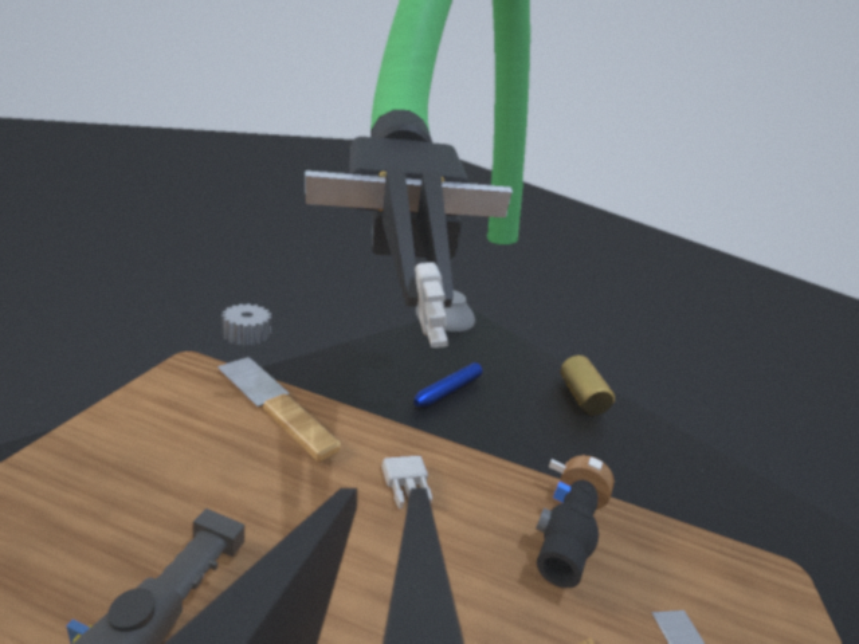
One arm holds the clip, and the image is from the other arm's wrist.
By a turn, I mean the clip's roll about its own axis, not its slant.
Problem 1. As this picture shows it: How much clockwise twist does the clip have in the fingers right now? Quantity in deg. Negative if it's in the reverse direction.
-9
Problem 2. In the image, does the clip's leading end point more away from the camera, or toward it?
toward
